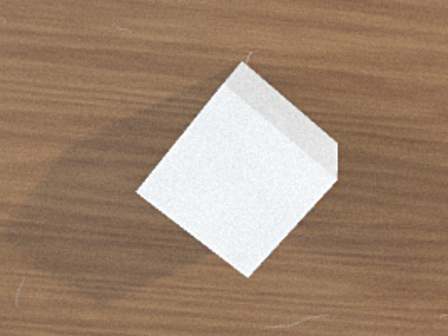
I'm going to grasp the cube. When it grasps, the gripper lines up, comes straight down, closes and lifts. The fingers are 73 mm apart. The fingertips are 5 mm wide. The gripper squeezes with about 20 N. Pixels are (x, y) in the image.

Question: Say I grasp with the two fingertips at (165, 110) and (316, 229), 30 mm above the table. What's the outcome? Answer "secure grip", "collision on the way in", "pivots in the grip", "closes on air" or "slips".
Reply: secure grip
